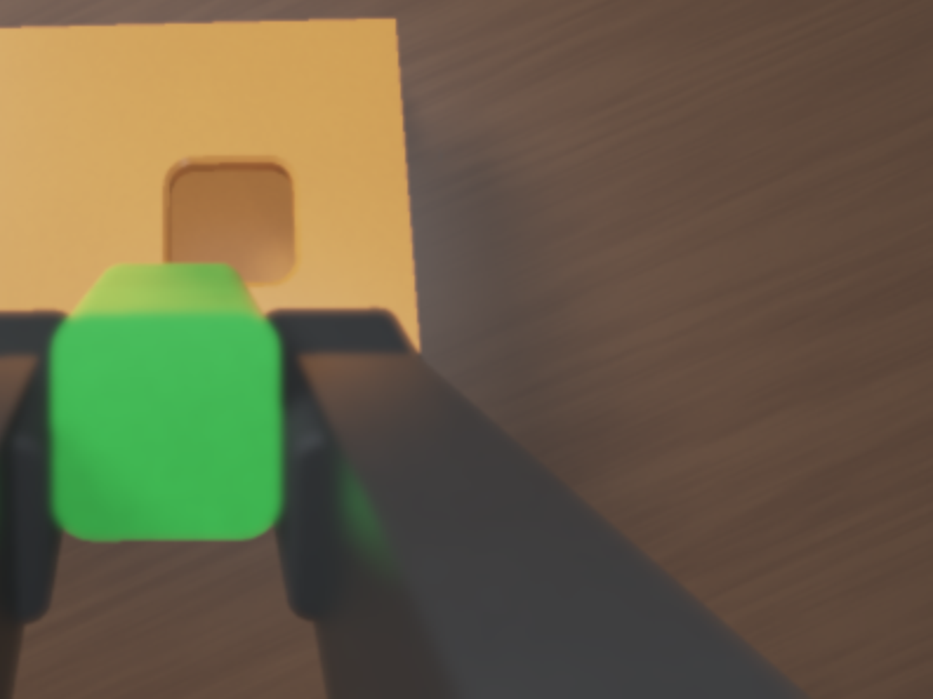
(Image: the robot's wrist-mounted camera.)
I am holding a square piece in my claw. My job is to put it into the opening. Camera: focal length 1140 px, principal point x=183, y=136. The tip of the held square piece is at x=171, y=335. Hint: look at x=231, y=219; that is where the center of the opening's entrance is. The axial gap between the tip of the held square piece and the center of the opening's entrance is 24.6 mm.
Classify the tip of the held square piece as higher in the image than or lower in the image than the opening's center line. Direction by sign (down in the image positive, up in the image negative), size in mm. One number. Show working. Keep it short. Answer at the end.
Tip at x=171, y=335, opening at x=231, y=219
Gap along the axis ≈ 24.6 mm
Pushed straight in, it lands at x=188, y=387
Its miss has a component of 167.2 px down in the image
Scale that way ≈ 9.08 px/mm
Offset = 167.2 / 9.08 = 18.4 mm
Answer: 18.4

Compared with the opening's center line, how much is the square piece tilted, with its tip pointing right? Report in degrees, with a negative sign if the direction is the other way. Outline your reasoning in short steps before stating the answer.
Tip at x=171, y=335
30 mm back along its center line: x=167, y=407
If it were straight, that would be at x=135, y=226
The difference has a component of 30.4 px right
At about 16.7 px/mm, that's 30.4 / 16.7 = 1.8 mm
Its back end leans asin(1.8 / 30) = 3° that way, so its tip points left
Answer: -3

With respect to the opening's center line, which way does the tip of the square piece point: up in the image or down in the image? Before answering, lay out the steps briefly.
Tip at x=171, y=335
30 mm back along its center line: x=167, y=407
If it were straight, that would be at x=135, y=226
The difference has a component of 173.8 px down in the image
At about 16.48 px/mm, that's 173.8 / 16.48 = 10.5 mm
Its back end leans asin(10.5 / 30) = 20° that way, so its tip points up in the image
Answer: up

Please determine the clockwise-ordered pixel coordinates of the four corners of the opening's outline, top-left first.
x=169, y=161, x=293, y=159, x=297, y=280, x=167, y=281

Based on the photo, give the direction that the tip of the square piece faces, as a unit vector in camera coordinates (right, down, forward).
[0.00, 0.03, 1.00]
